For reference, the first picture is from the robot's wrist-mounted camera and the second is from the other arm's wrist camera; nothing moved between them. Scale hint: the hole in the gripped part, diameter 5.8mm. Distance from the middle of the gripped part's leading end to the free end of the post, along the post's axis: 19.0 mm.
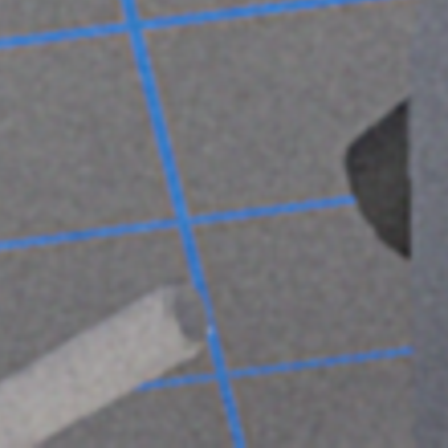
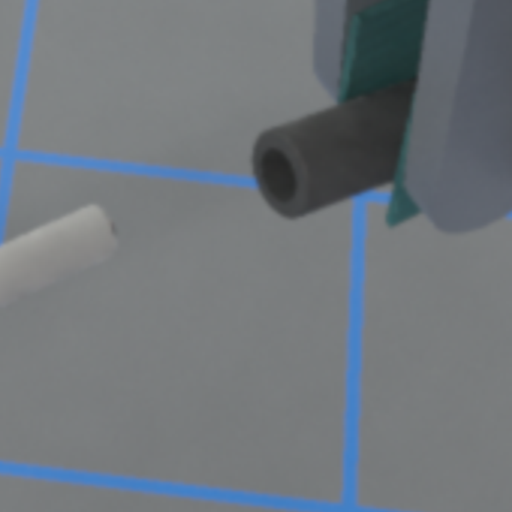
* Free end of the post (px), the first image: (191, 312)
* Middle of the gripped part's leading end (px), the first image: (383, 200)
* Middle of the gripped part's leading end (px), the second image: (278, 175)
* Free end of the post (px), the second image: (106, 228)
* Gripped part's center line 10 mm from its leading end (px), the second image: (357, 146)
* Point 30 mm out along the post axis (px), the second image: (361, 112)
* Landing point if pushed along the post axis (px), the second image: (115, 249)
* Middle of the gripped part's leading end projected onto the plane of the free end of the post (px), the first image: (206, 302)
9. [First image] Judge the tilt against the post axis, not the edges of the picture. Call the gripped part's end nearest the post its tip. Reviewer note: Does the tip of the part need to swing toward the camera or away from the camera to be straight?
The tip needs to swing 5° away from the camera.
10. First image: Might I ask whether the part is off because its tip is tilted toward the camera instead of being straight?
Yes
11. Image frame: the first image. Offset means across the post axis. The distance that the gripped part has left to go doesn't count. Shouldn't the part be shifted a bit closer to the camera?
Yes
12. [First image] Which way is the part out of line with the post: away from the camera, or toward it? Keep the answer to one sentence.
It is out of line away from the camera.
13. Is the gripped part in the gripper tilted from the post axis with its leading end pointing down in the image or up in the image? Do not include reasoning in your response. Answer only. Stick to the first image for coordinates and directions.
Down
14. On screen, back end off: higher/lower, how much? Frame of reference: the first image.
Higher, 7°
